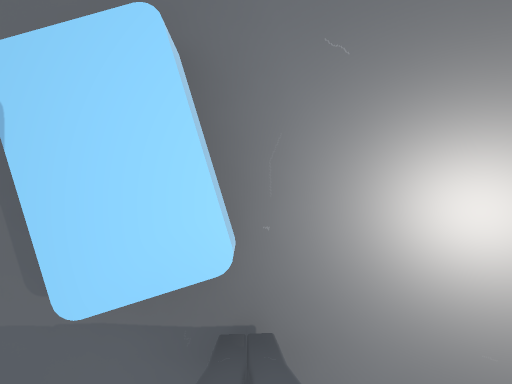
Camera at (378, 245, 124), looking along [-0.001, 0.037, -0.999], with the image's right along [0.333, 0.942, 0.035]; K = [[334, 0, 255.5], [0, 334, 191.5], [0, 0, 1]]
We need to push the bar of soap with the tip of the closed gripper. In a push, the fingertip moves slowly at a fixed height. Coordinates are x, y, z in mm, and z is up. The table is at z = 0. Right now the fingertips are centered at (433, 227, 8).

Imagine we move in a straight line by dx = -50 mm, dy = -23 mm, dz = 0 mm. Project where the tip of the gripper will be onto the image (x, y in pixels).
(134, 251)

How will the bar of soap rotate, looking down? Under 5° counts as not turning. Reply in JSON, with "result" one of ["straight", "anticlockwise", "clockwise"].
{"result": "clockwise"}
